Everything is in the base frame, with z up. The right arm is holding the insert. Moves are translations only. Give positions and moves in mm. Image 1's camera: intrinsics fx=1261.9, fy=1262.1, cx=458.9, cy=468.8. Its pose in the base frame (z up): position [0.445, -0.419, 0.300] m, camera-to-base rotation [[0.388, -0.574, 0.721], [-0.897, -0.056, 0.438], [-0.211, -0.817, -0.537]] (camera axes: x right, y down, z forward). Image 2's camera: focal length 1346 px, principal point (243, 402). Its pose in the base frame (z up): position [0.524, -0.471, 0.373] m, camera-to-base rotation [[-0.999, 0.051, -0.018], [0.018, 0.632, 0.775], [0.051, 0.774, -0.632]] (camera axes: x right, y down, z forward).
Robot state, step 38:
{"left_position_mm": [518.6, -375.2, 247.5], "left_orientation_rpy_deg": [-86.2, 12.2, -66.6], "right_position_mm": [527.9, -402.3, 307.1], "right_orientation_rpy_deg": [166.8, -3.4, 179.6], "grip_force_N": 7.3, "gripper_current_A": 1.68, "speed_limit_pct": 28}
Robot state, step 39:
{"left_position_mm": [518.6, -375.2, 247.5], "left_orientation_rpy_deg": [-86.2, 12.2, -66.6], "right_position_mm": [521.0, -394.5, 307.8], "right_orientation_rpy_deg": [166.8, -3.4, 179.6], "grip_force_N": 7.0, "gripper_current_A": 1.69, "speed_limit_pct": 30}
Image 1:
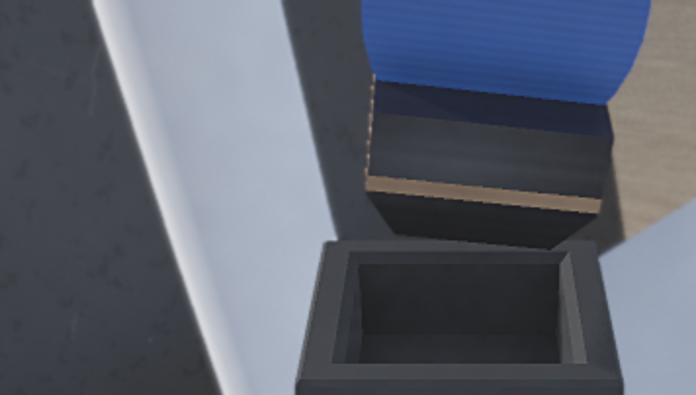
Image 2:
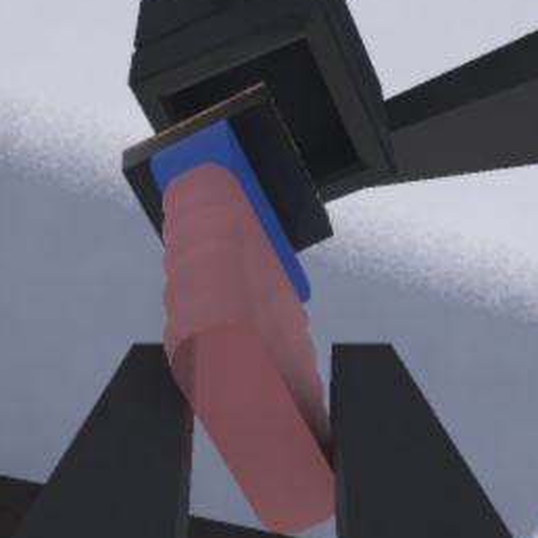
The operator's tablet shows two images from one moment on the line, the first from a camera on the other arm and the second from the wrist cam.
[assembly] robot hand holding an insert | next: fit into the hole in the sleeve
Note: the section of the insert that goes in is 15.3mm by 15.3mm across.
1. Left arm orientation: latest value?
[-86.2, 12.2, -66.6]

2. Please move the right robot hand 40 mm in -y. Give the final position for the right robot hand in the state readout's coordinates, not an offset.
[521.0, -434.5, 307.8]

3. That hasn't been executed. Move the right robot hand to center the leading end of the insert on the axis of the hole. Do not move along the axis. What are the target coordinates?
[516.8, -395.4, 307.8]
